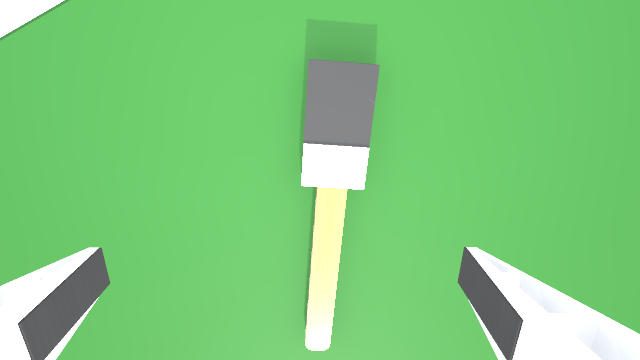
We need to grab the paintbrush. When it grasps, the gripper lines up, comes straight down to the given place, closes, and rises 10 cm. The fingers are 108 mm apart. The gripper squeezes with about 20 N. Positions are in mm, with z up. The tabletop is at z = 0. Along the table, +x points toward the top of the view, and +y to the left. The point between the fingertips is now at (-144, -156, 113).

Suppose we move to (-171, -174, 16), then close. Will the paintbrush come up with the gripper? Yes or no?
No

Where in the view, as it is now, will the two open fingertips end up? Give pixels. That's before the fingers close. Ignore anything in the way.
(239, 208) and (419, 208)

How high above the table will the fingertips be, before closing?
16 mm
